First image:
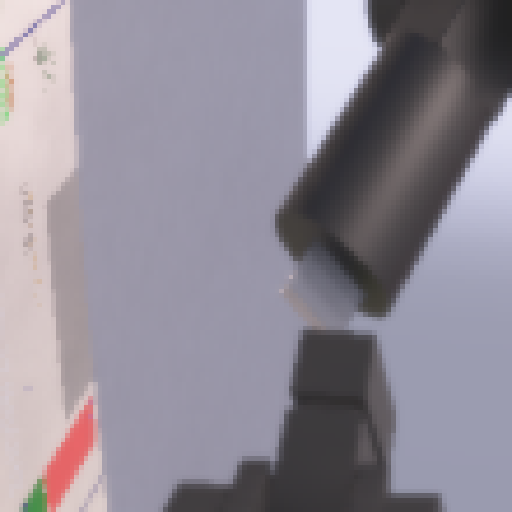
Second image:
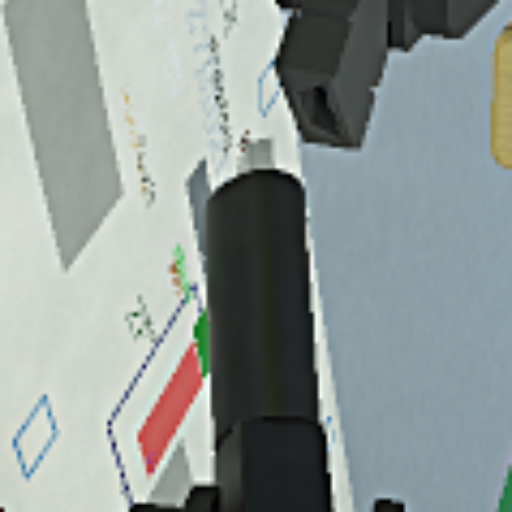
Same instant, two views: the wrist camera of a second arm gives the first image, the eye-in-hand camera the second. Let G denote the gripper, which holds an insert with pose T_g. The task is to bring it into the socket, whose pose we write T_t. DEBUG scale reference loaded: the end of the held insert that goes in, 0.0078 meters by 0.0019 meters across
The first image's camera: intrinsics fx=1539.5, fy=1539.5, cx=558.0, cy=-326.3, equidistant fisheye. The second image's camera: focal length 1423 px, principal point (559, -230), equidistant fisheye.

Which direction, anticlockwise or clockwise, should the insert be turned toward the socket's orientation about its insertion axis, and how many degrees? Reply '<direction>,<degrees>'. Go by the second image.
anticlockwise,26
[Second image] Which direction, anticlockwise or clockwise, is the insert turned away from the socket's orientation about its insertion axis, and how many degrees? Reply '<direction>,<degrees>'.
clockwise,26
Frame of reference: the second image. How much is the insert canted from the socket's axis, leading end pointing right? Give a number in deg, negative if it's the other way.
-18
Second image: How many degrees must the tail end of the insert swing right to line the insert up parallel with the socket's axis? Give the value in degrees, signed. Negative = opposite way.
-18
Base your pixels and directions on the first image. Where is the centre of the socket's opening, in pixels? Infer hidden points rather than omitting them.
(351, 370)
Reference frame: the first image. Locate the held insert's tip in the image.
(305, 312)
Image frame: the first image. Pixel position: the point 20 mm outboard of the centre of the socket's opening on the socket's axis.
(384, 175)
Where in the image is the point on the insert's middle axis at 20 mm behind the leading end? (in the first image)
(410, 134)
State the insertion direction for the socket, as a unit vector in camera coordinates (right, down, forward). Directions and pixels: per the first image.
[-0.06, 0.56, -0.83]
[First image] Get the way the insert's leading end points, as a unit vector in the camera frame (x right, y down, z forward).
[-0.37, 0.55, -0.75]
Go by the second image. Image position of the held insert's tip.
(252, 155)
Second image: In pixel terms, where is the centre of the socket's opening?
(317, 113)
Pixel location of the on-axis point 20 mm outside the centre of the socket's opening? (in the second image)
(254, 318)
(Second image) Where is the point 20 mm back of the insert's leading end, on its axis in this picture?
(262, 371)
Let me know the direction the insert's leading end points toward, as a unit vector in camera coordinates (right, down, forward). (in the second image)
[-0.15, -0.73, 0.67]
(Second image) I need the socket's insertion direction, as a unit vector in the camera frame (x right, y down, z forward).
[0.18, -0.72, 0.67]
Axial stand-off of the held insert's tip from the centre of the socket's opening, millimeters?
5.3 mm
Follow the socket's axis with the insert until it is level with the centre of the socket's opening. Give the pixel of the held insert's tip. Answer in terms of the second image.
(268, 105)
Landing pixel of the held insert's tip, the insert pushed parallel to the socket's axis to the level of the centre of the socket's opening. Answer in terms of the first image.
(294, 366)
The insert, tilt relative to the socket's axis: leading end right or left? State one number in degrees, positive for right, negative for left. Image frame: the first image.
-17
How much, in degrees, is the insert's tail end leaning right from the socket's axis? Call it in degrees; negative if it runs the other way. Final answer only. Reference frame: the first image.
17
